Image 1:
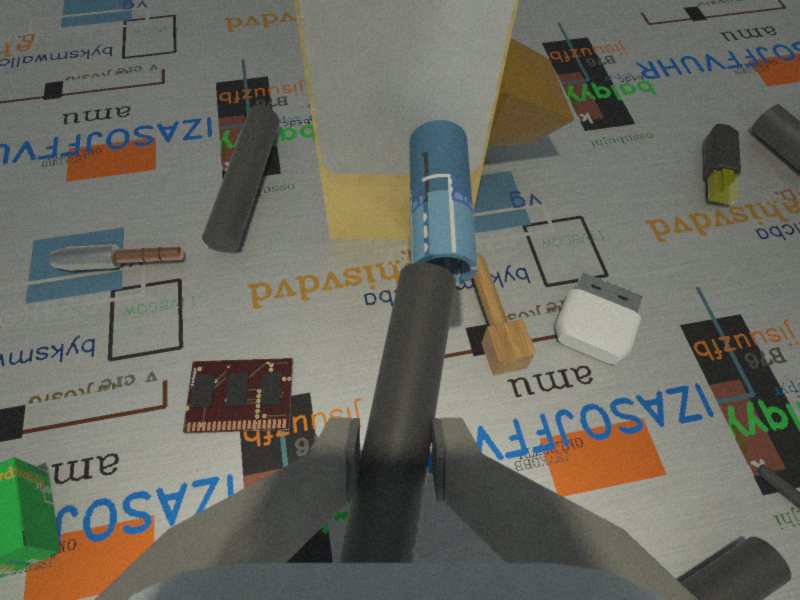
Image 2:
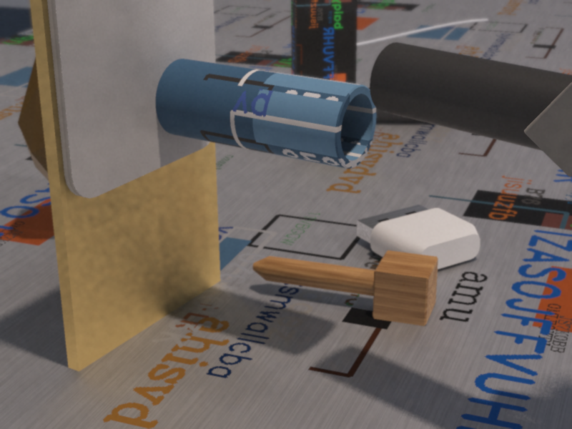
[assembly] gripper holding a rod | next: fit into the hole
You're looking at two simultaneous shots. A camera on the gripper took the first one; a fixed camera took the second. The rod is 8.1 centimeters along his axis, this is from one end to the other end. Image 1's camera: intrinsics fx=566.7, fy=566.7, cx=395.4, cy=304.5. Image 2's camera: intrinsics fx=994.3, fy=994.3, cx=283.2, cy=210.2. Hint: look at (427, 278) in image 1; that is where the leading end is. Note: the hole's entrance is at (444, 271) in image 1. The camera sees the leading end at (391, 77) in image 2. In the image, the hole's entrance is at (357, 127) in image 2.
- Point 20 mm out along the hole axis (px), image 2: (428, 139)
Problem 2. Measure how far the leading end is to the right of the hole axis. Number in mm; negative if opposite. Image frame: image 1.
-5.3
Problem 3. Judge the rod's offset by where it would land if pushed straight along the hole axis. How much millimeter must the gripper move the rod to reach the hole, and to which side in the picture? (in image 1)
5.3 mm to the right
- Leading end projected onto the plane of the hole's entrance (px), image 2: (344, 70)
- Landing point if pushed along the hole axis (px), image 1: (426, 242)
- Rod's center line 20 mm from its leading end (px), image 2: (462, 92)
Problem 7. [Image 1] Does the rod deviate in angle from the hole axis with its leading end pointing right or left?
Right
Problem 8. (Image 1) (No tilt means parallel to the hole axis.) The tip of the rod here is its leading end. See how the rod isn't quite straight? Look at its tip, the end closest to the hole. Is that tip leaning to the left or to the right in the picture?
Right
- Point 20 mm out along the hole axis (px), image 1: (447, 325)
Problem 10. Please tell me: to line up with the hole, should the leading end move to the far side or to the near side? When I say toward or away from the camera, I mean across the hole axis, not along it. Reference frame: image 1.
Far side
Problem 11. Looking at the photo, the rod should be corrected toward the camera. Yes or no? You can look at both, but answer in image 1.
No
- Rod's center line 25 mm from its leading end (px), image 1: (413, 355)
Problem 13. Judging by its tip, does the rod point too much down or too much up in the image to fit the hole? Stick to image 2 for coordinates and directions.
up
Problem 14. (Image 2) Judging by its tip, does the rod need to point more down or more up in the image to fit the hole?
down
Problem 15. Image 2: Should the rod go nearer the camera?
No
